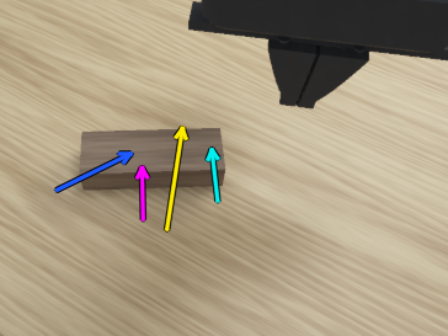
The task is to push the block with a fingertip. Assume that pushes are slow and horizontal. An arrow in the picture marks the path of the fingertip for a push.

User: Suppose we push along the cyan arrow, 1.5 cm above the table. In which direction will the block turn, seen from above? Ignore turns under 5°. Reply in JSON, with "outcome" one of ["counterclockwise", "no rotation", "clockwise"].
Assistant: {"outcome": "counterclockwise"}

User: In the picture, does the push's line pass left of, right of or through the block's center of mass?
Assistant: Right of it

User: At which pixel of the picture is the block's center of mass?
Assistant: (152, 158)

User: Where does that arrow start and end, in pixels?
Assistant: From (217, 200) to (211, 149)
